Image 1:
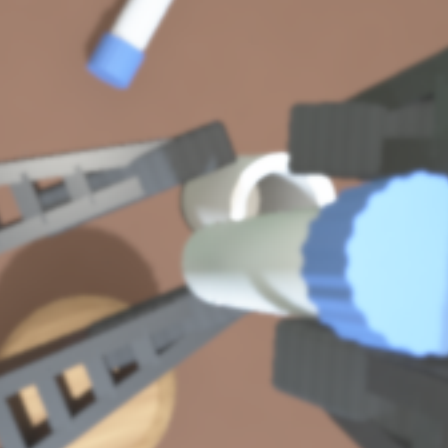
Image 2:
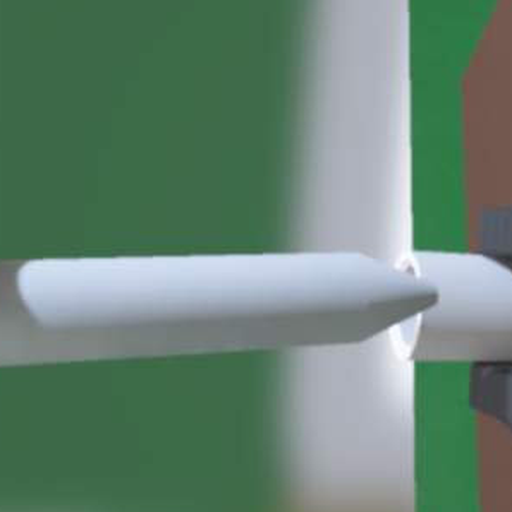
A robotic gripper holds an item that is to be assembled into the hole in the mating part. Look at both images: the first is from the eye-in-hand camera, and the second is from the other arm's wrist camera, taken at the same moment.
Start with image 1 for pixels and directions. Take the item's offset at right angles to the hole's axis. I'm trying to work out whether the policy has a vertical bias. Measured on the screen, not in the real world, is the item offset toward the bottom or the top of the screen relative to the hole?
Bottom
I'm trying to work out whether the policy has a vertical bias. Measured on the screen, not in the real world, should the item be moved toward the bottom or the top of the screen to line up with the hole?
Top
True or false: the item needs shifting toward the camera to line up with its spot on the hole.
False
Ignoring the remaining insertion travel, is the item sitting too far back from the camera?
No.
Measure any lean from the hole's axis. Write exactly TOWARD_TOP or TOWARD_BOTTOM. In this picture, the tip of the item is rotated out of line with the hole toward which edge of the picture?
TOWARD_BOTTOM
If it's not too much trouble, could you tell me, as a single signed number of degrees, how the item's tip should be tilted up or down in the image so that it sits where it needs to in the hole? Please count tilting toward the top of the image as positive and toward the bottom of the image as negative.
+5°
